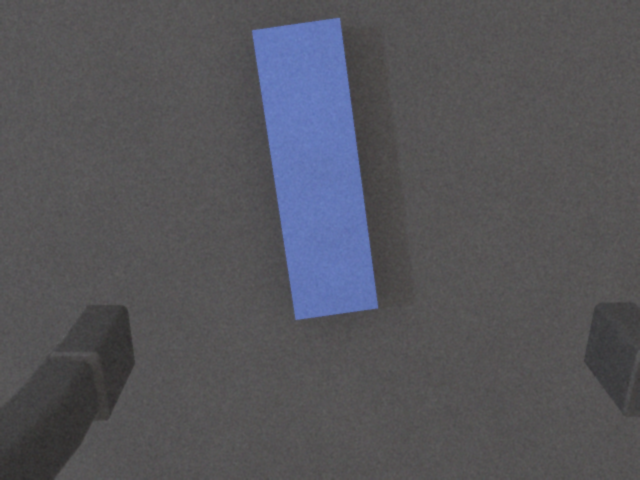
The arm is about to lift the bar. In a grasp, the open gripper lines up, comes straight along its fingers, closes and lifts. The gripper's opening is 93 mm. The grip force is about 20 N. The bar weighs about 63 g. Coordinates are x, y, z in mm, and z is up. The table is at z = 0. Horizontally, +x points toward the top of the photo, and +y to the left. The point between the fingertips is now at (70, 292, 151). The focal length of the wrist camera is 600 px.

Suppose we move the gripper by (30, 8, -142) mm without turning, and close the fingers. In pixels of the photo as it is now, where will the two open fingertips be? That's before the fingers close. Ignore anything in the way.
(209, 174) and (424, 173)

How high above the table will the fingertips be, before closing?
9 mm

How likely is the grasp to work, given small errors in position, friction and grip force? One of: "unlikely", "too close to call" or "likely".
likely

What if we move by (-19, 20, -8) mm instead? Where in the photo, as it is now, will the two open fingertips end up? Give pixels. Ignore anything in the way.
(53, 408) and (475, 405)

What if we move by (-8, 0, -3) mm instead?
(138, 368) and (579, 365)
